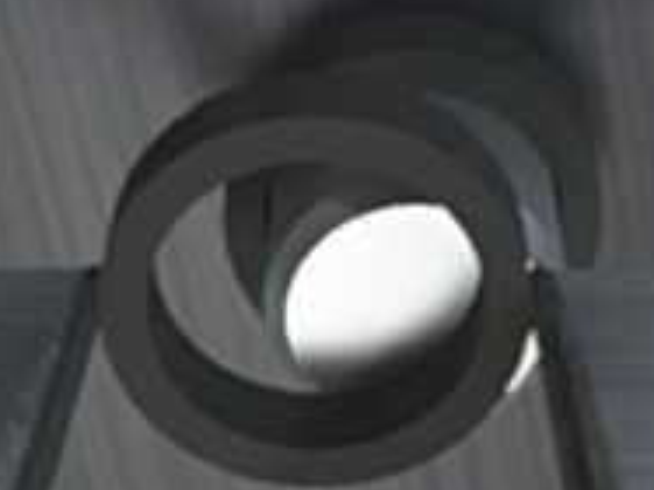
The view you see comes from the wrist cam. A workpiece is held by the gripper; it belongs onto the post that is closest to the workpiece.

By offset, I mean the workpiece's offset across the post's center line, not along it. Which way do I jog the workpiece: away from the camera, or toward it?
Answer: away
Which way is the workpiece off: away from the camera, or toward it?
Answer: toward
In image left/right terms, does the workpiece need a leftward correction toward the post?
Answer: No
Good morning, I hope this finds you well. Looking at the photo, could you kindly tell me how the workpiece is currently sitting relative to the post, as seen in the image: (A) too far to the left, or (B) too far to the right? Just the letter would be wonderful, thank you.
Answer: A
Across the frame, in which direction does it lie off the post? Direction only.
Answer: left
